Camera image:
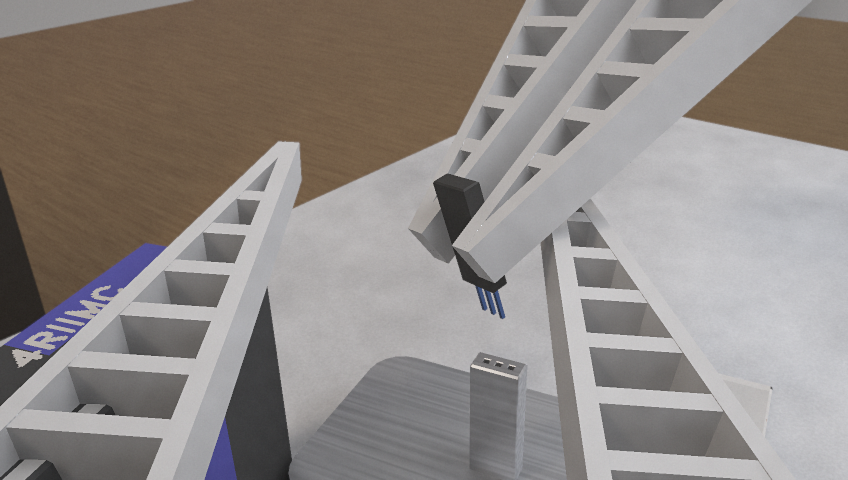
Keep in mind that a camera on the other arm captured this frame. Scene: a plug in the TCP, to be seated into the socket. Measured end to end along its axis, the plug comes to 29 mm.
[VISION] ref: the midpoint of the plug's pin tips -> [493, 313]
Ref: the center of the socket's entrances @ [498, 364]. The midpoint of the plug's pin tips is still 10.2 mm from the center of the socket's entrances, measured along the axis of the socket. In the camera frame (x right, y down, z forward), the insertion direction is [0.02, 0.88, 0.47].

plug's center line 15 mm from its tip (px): [474, 247]
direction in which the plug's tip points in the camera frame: [0.27, 0.84, 0.47]
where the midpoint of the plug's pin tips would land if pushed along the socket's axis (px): [492, 357]
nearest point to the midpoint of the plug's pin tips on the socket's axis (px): [499, 320]
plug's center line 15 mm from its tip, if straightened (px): [495, 243]
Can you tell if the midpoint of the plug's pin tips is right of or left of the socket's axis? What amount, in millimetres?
1.2 mm left
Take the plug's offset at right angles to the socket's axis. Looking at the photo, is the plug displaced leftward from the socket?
Yes
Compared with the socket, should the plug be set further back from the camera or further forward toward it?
Further forward
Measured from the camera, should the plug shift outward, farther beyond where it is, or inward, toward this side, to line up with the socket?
Inward
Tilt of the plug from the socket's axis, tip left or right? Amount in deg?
14 degrees right
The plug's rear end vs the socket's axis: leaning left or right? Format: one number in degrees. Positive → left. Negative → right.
14
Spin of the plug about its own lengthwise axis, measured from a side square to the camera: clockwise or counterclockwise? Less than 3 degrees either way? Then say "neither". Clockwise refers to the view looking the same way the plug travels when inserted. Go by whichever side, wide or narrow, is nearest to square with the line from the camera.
counterclockwise
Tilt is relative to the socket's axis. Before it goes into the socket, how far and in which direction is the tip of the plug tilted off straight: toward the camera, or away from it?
2° away from the camera
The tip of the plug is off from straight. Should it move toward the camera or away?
toward
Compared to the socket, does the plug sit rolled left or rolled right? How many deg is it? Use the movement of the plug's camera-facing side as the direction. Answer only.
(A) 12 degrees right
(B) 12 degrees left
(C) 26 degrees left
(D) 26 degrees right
C
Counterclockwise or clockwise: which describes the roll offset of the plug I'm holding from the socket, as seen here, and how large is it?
Clockwise, 26°.
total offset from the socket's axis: 2.4 mm
